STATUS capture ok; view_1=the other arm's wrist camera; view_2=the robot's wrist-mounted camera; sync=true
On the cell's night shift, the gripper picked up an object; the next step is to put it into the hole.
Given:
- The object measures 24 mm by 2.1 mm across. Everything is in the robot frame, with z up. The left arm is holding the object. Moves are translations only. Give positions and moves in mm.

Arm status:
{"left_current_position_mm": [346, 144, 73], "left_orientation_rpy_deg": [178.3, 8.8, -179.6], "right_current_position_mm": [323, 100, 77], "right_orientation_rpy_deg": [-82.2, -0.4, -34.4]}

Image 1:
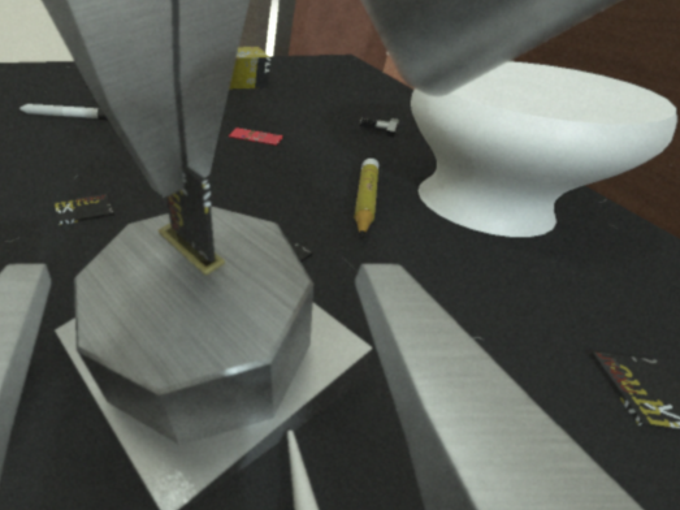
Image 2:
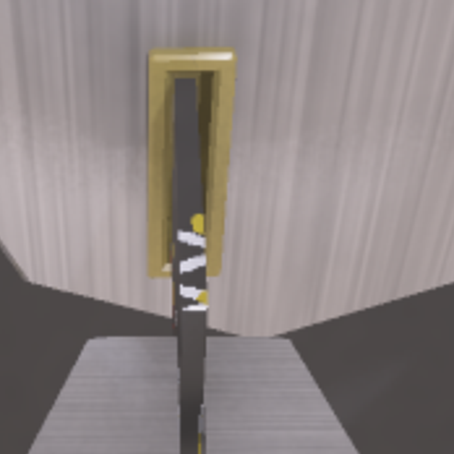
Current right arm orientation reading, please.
[-82.2, -0.4, -34.4]
